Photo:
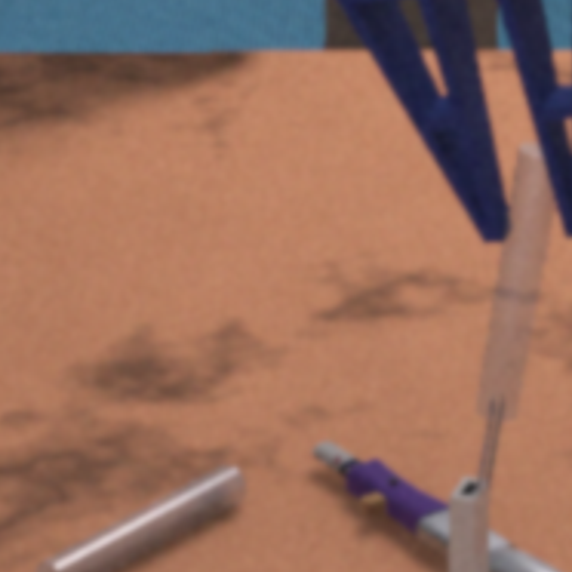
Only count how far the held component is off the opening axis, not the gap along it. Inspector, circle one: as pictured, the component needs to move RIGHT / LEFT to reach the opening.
Left
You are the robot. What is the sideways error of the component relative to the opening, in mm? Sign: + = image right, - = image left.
+2 mm
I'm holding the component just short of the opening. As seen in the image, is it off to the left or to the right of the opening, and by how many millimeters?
To the right, 2 mm
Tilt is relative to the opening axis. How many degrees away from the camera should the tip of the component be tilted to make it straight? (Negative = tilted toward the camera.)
3°
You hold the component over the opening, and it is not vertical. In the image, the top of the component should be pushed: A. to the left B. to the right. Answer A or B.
A
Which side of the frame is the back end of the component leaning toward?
Right
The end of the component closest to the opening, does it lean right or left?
It leans left.
